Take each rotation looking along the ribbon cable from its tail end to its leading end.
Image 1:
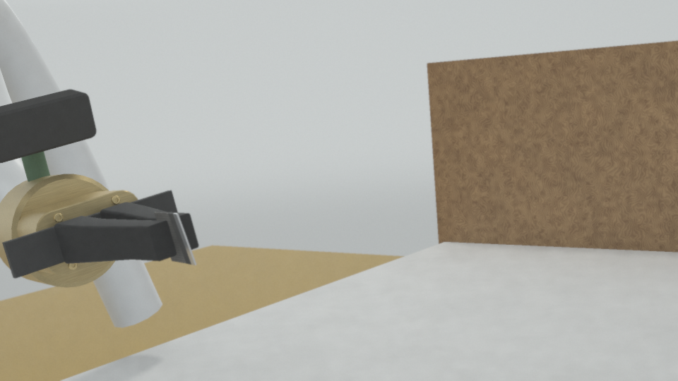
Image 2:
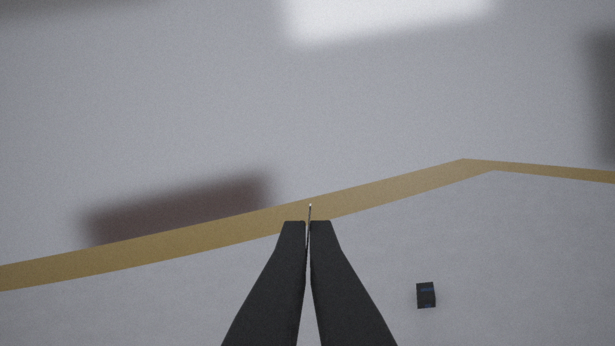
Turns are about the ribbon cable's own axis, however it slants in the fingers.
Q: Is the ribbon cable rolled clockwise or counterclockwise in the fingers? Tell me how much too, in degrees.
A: clockwise, 5°
